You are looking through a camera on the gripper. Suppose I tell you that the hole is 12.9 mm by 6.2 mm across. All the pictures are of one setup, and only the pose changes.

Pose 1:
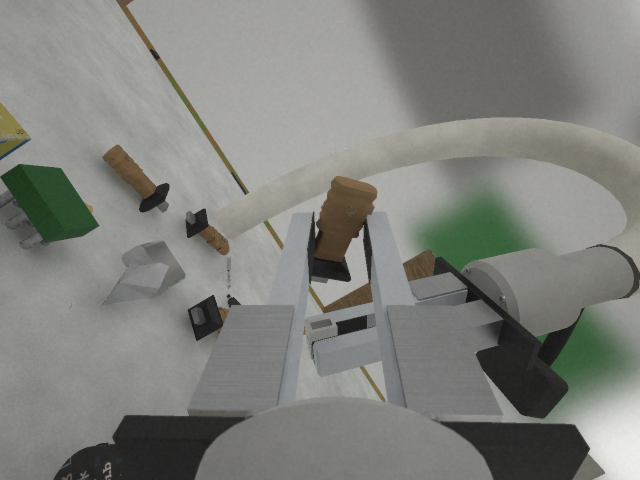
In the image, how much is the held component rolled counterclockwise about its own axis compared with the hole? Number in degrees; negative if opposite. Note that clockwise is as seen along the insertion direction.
-7
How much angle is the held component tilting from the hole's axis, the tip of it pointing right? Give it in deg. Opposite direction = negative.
-20
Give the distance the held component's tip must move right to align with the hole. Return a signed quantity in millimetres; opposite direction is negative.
1.5

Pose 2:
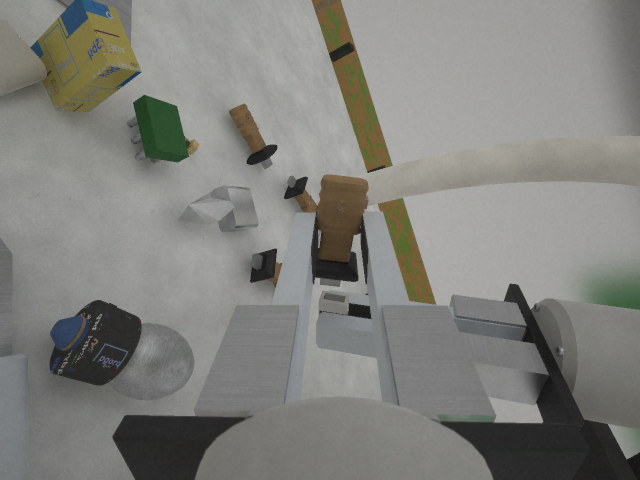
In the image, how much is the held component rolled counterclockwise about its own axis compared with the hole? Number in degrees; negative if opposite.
11
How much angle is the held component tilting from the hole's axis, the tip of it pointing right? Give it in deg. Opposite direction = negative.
-5
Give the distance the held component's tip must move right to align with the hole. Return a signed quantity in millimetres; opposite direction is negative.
3.2

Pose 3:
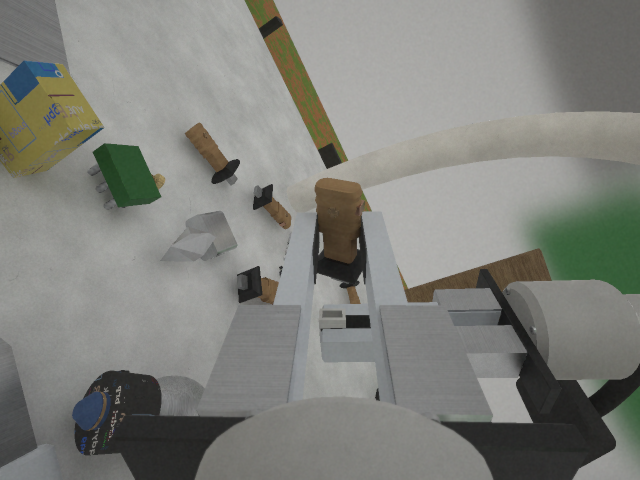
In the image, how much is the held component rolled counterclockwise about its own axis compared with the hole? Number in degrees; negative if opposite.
-24
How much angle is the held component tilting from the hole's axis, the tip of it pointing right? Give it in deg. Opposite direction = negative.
1
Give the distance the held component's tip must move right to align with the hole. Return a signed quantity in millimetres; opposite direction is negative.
-6.3

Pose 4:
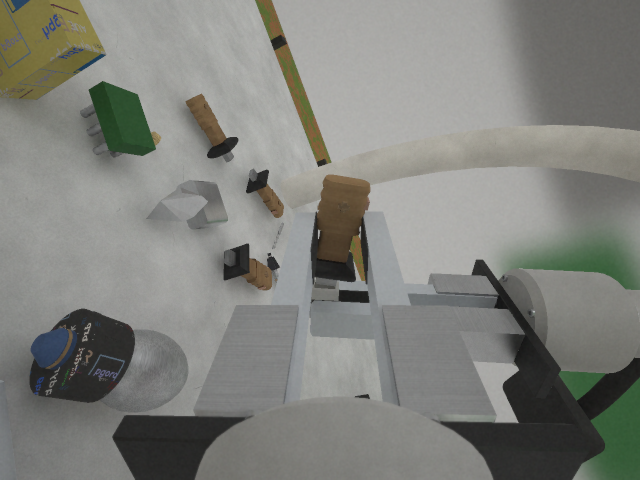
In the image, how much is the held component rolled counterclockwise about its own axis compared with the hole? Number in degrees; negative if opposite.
2
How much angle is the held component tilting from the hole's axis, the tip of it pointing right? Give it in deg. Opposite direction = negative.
-7

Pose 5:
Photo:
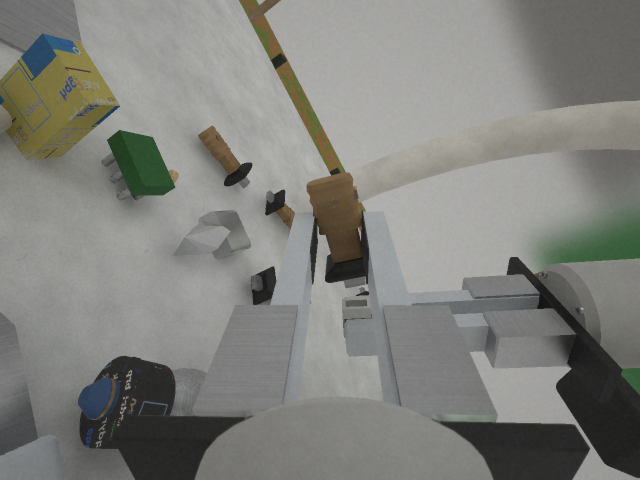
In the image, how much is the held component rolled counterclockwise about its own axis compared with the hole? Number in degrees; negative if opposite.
0
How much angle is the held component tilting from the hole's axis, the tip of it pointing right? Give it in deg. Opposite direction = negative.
10
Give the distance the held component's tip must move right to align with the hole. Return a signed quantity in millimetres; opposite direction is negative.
0.0
